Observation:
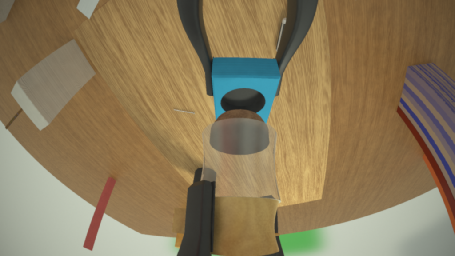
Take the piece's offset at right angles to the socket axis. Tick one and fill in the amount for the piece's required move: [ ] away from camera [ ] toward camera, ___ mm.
Away from camera, 14.1 mm
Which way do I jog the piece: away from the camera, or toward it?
away
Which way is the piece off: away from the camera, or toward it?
toward
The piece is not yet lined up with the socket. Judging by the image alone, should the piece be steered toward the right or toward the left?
Toward the right
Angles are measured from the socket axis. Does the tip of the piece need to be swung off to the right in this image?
No.
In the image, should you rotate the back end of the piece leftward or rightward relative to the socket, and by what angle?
Rightward, 2°
